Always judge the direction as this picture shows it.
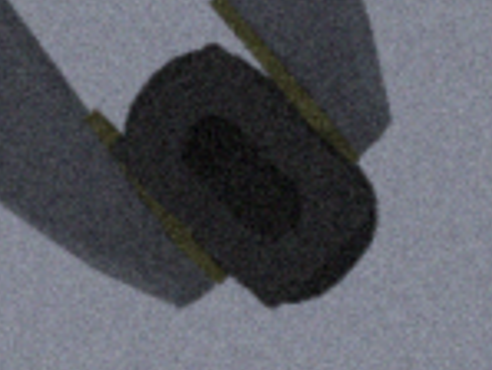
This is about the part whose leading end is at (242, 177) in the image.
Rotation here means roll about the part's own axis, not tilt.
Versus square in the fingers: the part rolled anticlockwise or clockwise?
Anticlockwise
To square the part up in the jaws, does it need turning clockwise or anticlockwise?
Clockwise
